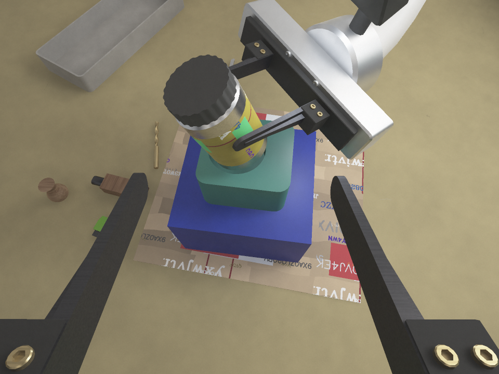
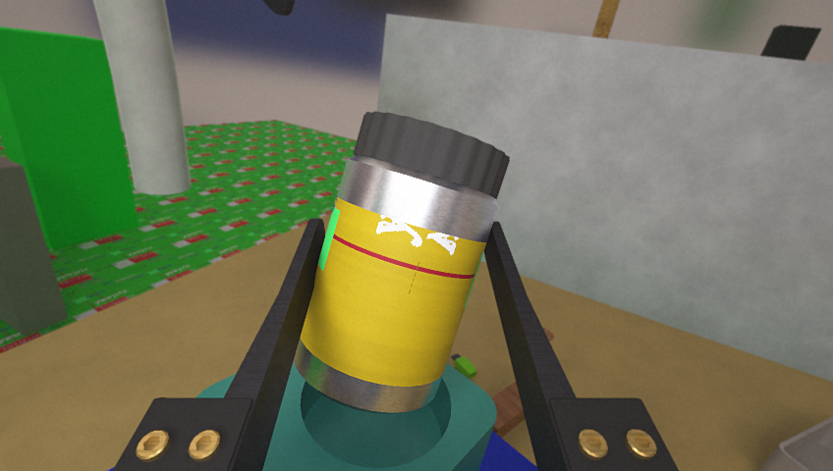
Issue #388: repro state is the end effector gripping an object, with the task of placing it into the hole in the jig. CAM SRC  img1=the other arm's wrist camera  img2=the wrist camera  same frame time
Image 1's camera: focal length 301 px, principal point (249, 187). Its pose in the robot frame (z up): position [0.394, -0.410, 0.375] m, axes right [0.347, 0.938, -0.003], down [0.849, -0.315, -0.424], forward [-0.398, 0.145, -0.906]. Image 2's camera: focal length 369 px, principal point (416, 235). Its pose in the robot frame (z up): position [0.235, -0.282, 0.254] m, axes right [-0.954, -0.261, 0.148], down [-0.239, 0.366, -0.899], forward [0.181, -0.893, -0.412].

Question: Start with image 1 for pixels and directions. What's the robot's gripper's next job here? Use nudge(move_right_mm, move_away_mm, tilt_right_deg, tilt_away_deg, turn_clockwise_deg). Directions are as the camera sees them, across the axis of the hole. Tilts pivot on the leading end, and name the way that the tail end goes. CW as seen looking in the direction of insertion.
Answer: nudge(-3.1, 4.1, 19, 1, 0)
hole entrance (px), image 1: (236, 148)
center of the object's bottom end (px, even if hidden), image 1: (240, 145)
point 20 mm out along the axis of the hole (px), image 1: (235, 135)
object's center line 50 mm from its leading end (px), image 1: (214, 110)
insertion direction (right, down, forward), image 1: [0.00, 0.42, 0.91]
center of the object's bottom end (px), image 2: (365, 370)
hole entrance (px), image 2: (378, 394)
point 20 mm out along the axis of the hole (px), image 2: (384, 349)
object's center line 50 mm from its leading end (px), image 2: (410, 225)
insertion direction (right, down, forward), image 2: [-0.15, 0.90, 0.41]
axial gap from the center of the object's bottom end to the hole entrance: 10.9 mm
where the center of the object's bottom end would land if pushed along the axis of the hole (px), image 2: (363, 394)
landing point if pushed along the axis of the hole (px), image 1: (240, 152)
